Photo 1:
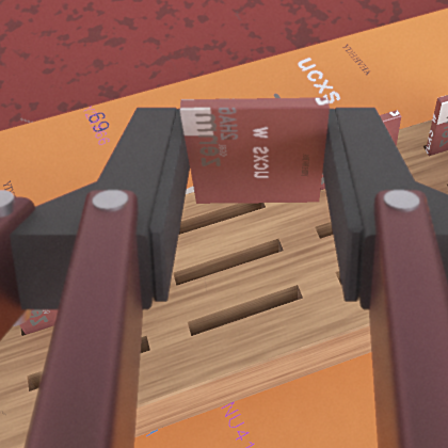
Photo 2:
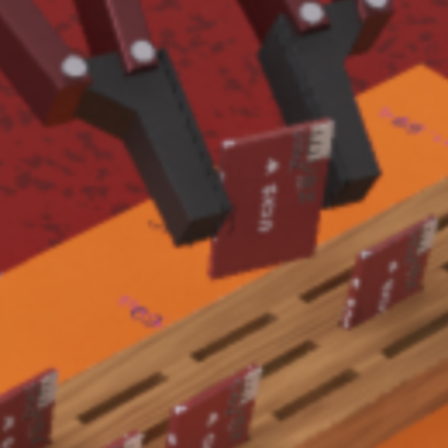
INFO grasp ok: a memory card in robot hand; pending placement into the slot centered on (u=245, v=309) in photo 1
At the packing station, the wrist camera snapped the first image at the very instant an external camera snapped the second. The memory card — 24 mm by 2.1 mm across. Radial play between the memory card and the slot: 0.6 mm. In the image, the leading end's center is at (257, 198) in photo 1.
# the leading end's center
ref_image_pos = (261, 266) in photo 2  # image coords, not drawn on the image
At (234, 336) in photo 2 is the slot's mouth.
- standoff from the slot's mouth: 28 mm
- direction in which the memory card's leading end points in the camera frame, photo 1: [0.02, 0.59, 0.80]
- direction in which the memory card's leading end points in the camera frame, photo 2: [0.03, 0.73, 0.69]
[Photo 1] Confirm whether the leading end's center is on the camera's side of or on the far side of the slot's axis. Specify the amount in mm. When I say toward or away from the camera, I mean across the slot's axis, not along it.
far side, 10 mm
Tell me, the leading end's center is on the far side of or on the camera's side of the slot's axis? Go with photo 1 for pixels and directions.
far side
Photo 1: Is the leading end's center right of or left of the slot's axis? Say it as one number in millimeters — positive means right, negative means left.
5
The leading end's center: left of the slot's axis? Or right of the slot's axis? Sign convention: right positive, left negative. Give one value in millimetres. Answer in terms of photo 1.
5
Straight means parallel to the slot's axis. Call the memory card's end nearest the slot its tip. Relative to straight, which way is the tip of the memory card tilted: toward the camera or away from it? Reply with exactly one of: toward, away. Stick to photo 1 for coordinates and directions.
away
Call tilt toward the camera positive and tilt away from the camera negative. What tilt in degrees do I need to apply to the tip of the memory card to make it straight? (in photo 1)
+4°
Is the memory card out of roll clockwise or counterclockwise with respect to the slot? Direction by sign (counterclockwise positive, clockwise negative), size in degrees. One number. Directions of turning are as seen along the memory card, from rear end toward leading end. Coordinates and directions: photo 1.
-19
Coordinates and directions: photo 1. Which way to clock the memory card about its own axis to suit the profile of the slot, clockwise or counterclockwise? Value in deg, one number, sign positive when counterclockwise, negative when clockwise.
19
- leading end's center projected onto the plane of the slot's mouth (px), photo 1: (262, 265)
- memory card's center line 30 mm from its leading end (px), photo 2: (276, 140)
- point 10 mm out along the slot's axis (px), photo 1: (243, 288)
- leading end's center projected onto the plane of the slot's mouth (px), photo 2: (240, 369)
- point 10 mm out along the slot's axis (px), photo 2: (241, 300)
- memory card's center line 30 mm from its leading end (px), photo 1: (254, 110)
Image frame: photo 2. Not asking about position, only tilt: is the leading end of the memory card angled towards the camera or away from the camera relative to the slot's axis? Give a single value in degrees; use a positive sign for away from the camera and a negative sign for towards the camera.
-3
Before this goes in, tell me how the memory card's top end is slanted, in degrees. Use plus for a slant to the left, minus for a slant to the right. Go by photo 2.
+3°
